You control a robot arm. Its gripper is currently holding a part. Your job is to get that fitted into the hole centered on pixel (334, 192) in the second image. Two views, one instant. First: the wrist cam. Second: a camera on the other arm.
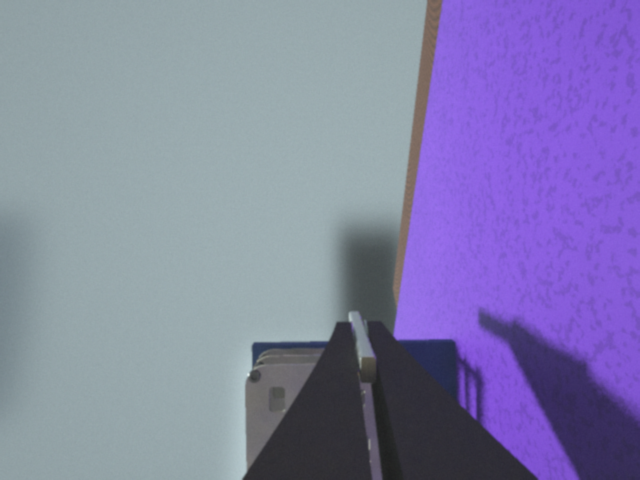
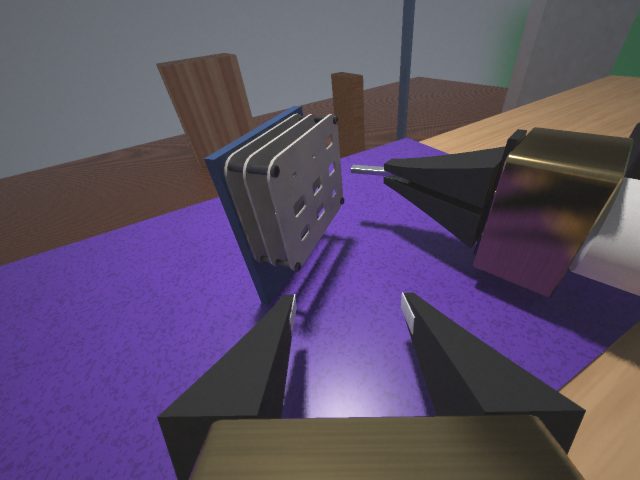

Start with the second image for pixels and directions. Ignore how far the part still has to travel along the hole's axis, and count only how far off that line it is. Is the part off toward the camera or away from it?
away
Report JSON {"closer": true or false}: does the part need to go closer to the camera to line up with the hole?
{"closer": true}
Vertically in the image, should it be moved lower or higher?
Lower
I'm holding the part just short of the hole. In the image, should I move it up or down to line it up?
down
